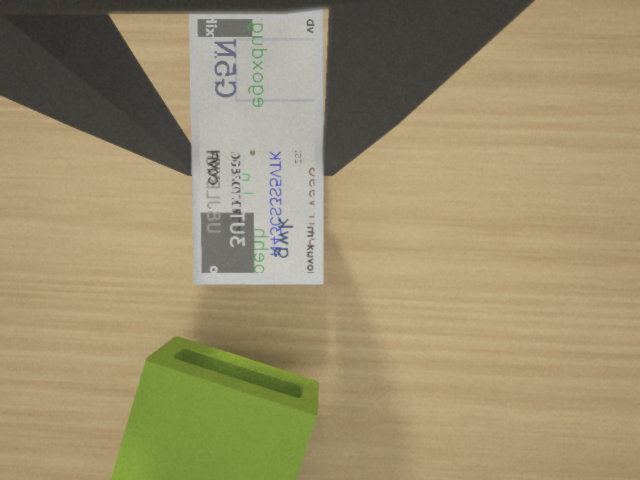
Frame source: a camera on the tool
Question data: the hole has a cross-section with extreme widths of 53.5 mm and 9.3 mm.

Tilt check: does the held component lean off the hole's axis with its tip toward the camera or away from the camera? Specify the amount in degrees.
3 degrees toward

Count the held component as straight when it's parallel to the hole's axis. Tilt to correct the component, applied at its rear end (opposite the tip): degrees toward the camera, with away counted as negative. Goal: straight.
3°

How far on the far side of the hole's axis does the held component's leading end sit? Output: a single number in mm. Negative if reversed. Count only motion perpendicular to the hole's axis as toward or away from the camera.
0.4

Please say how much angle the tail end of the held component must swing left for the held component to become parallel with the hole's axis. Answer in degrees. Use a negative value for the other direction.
-17

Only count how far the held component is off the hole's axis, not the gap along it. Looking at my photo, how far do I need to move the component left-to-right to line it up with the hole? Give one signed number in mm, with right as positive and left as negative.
+2.8 mm

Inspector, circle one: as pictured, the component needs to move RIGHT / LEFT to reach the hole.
Right
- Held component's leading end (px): (259, 283)
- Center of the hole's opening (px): (239, 371)
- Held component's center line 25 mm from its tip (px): (259, 221)
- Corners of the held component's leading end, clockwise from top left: (194, 285), (200, 282), (321, 282), (322, 285)
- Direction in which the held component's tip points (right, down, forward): [0.00, 1.00, 0.04]
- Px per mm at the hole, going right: 2.5
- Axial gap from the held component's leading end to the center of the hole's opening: 37.4 mm
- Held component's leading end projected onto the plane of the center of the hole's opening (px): (233, 369)
